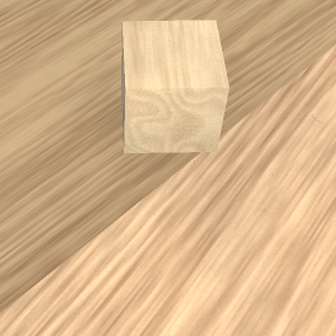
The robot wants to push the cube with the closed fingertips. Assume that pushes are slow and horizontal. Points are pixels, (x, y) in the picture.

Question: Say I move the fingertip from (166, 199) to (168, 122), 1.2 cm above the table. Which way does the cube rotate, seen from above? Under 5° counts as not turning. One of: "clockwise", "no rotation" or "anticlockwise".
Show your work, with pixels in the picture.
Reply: In the picture, it goes mostly up.
The center of mass is at (169, 86). Projected to the push's height, it's at (168, 97).
The push's line passes through the center of mass.
Pushing up, through the center of mass, slides it with almost no turn.
Answer: no rotation
